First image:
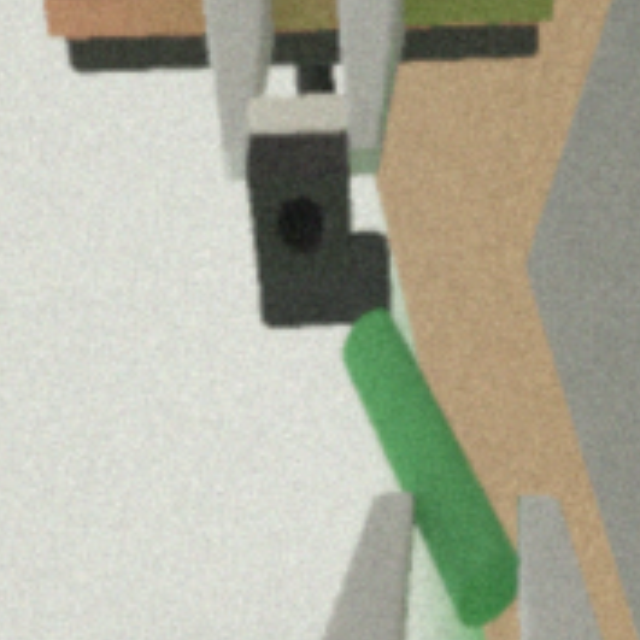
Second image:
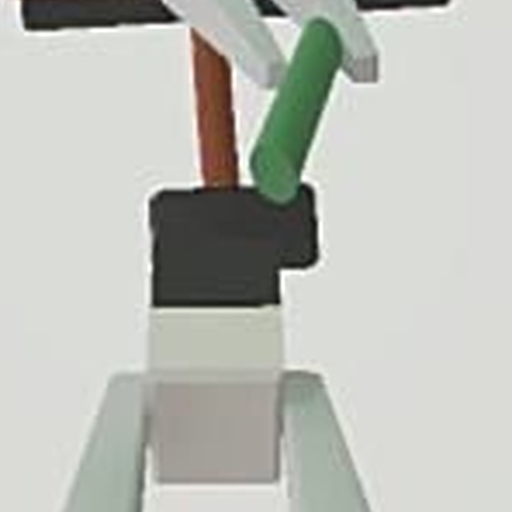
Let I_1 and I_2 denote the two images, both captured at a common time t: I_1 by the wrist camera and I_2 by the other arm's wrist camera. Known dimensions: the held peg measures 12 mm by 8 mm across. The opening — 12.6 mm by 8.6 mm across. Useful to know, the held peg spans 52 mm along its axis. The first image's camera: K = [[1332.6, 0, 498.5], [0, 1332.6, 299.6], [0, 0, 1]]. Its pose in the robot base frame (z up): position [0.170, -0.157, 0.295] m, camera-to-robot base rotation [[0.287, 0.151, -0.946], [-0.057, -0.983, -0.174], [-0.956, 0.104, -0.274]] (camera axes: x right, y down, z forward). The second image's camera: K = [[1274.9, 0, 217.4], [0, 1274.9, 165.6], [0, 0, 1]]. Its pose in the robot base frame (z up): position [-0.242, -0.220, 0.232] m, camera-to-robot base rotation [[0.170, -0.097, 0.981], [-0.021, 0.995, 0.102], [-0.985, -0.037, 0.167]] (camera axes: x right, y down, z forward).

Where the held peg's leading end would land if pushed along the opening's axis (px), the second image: [282, 328]
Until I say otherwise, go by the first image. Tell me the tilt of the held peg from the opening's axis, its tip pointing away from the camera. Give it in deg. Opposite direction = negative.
4
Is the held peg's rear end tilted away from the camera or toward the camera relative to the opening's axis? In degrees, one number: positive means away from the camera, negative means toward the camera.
-4
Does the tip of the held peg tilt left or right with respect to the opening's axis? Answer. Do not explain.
Left
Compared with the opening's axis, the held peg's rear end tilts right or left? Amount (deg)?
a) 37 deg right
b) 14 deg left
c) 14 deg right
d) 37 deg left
c
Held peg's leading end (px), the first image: [369, 342]
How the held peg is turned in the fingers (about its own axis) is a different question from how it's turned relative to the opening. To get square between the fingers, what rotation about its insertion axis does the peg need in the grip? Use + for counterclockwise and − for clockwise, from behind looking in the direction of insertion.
21°
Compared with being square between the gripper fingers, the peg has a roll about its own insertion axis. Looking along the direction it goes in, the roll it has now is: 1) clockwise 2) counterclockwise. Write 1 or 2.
1
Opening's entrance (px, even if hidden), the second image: [215, 293]
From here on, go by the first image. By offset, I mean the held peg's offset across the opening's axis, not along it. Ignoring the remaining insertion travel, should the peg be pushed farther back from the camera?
Yes.
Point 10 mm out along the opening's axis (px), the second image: [215, 249]
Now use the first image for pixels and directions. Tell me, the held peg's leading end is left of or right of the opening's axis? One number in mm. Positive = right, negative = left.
9.9
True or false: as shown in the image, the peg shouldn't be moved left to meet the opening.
False
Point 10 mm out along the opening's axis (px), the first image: [302, 263]
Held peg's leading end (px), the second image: [272, 173]
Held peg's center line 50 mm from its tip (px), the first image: [486, 583]
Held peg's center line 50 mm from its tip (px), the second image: [322, 45]
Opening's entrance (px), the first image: [302, 227]
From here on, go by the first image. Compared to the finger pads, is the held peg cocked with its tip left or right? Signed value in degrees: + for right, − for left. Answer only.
-21
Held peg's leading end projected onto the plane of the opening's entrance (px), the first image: [358, 191]
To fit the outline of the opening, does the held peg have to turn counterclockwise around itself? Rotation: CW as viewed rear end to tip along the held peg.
Yes
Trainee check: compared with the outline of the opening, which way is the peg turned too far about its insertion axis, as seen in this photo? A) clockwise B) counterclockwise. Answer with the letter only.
A
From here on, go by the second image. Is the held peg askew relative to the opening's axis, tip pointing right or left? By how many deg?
Left, 14 deg
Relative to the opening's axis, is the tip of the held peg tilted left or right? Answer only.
Left
